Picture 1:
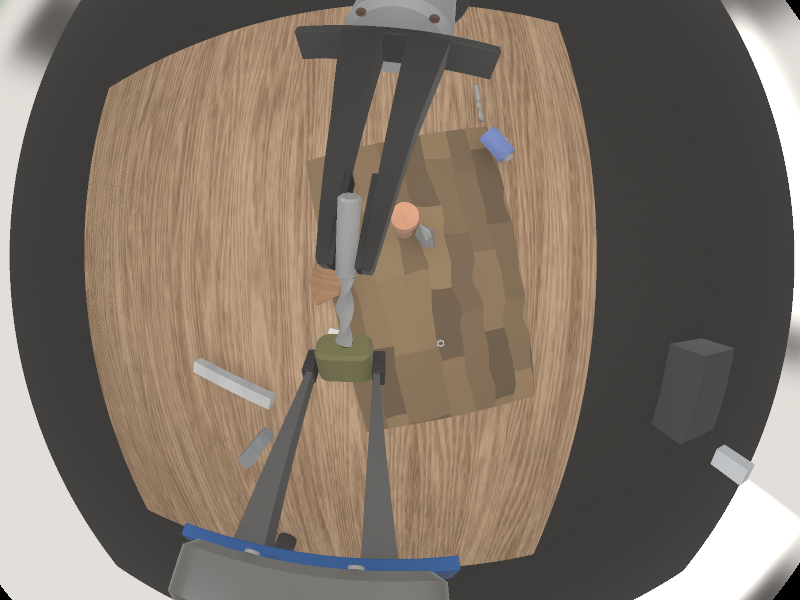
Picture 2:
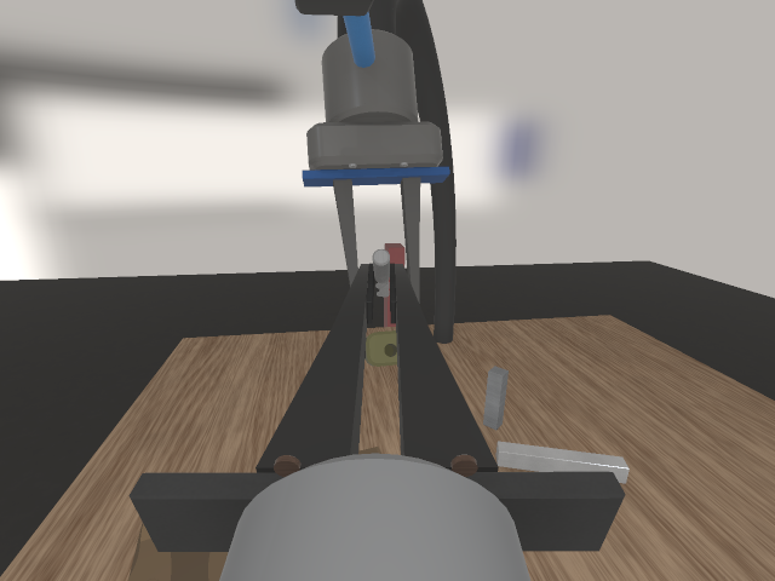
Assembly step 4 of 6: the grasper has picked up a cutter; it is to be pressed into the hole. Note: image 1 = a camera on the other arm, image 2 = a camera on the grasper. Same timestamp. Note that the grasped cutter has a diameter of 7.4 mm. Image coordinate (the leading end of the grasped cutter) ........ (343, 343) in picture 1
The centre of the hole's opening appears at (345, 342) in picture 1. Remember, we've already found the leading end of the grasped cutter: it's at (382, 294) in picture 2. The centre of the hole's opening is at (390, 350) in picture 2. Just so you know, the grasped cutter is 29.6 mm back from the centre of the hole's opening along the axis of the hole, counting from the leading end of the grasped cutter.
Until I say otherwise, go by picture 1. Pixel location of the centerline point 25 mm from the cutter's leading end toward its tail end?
(344, 299)
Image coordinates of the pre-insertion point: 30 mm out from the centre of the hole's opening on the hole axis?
(340, 300)
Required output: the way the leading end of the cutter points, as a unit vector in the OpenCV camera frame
[-0.12, 0.78, 0.61]
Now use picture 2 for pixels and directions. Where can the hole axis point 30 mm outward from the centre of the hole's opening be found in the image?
(398, 348)
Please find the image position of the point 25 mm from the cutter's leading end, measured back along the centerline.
(382, 282)
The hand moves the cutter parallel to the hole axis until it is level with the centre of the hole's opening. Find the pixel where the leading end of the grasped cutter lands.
(377, 301)
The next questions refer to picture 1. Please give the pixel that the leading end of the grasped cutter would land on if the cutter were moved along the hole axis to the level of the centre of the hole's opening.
(350, 386)
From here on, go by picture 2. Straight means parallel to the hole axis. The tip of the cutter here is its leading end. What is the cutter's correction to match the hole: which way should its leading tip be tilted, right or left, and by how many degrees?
Left, 7.4 degrees
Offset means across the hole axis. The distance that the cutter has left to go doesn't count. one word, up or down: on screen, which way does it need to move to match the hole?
down
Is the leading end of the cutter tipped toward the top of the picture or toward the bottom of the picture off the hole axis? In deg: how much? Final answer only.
3.5 degrees down
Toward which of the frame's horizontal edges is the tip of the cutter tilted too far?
Toward the bottom edge
